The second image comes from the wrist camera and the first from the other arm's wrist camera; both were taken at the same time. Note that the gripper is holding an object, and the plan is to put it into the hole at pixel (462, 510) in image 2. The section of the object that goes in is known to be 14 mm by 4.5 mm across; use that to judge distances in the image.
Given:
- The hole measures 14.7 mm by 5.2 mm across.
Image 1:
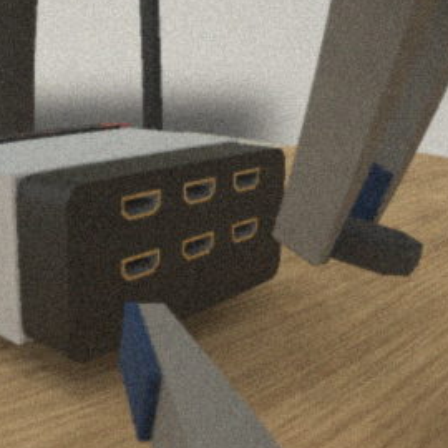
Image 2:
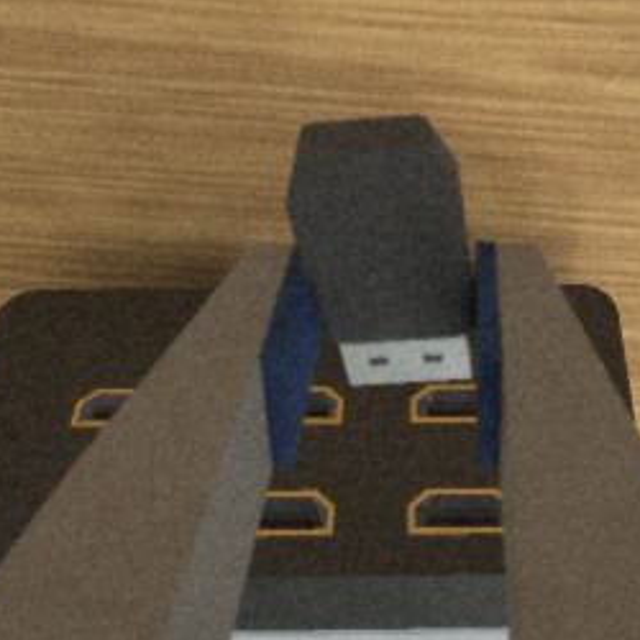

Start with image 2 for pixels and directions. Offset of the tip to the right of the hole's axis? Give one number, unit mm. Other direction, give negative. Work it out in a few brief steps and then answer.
Tip at (411, 367), hole at (462, 510)
Gap along the axis ≈ 44.7 mm
Pushed straight in, it lands at (422, 527)
Its miss has a component of 40.1 px left
Scale that way ≈ 6.58 px/mm
Offset = 40.1 / 6.58 = 6.1 mm
Final answer: -6.1
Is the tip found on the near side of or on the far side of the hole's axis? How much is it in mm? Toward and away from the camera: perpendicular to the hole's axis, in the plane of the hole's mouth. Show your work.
Image 2: tip at (411, 367), hole at (462, 510)
Image 1: tip at (286, 219), hole at (141, 205)
Let g be the gap along the axis, d the offset away from image 2's camera, and s the offset to the right in image 2
s ≈ -6.1 mm
In image 2 it looks 15.8 mm out along the axis: 0.41 g + 0.91 d + 0.04 s = 15.8
In image 1 it looks 36.8 mm out along the axis: 0.75 g + 0.22 d - 0.63 s = 36.8
Solving: g = 44.7 mm, d = -2.5 mm
Final answer: Near side, 2.5 mm
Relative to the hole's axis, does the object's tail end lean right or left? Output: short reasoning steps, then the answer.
Tip at (411, 367)
30 mm back along its center line: (370, 175)
If it were straight, that would be at (400, 196)
The difference has a component of 30.1 px left
At about 10.41 px/mm, that's 30.1 / 10.41 = 2.9 mm
Its tail end leans asin(2.9 / 30) = 6° that way, so its tip points right
Final answer: Left
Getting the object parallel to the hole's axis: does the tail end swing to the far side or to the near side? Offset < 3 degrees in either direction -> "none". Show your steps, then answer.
If it were straight, the object would be seen about 32° from end-on
It's seen about 39° from end-on
Its tail end leans 39 - 32 = 7° to the far side, so its tip points to the near side
Final answer: Near side
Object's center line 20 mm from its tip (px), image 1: (358, 241)
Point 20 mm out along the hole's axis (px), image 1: (195, 216)
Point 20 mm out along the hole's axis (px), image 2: (462, 448)
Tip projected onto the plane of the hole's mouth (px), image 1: (155, 193)
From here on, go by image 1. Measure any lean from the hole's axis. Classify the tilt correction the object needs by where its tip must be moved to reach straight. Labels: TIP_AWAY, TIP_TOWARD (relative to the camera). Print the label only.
TIP_AWAY
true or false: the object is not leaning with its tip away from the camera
true
